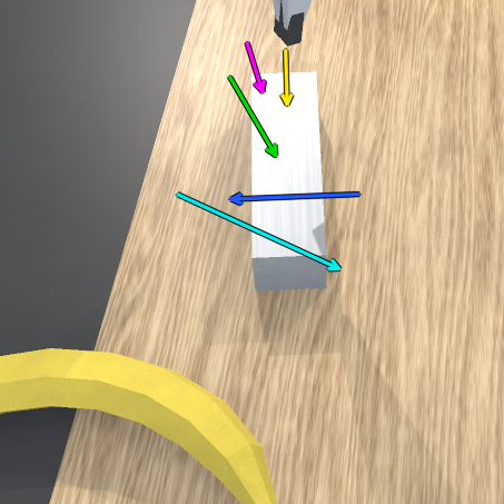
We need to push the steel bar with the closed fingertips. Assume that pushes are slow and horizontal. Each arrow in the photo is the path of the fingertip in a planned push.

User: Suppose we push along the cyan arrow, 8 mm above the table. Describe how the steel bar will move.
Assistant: It slides, and turns counterclockwise by about 30° (seen from above).
